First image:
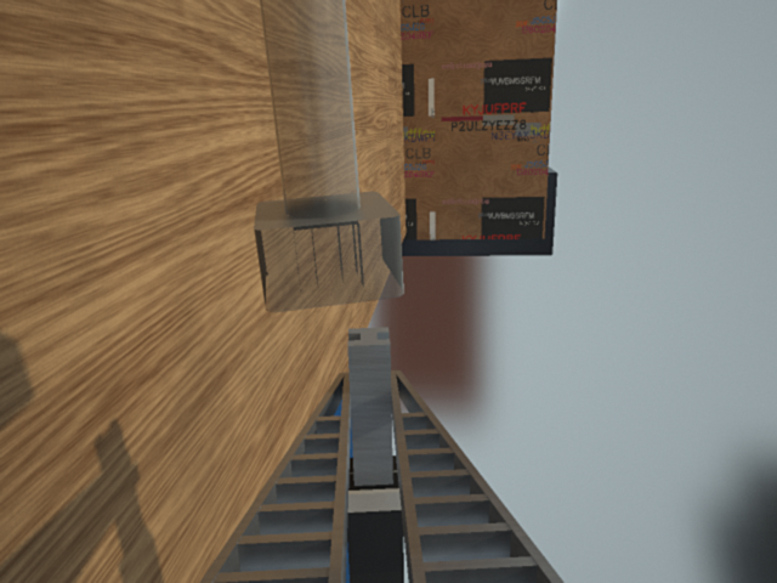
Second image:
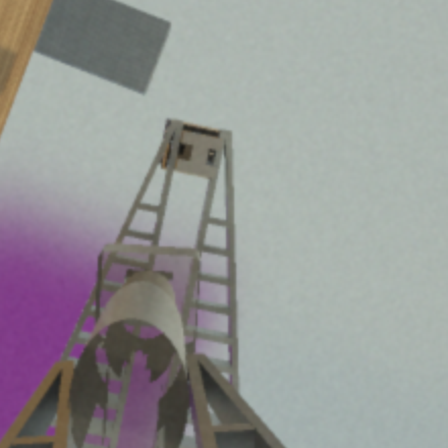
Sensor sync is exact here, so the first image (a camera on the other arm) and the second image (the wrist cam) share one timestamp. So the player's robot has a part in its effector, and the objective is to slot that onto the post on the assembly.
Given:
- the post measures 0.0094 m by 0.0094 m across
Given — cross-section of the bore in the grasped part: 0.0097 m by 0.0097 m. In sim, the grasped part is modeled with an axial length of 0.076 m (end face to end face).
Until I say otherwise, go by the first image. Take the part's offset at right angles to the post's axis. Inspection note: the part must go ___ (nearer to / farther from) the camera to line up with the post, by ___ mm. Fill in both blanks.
Farther from, 30 mm
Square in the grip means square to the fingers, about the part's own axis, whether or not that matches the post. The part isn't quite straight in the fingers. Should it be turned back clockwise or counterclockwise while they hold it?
It should be turned back counterclockwise, 6 degrees.
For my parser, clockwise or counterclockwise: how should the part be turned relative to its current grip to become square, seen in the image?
counterclockwise
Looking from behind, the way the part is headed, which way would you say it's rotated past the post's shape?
Counterclockwise.
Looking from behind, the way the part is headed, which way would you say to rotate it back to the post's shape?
Clockwise.
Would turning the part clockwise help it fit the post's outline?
Yes.
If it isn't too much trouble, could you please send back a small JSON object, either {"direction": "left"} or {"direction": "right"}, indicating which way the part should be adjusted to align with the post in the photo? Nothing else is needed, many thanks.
{"direction": "right"}
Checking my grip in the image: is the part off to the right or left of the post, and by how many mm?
Left, 7 mm
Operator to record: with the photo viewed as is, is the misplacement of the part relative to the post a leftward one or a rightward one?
Leftward
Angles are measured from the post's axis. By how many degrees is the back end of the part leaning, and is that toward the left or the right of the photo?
2°, toward the left.
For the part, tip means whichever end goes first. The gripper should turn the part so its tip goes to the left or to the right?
So the tip goes to the left.
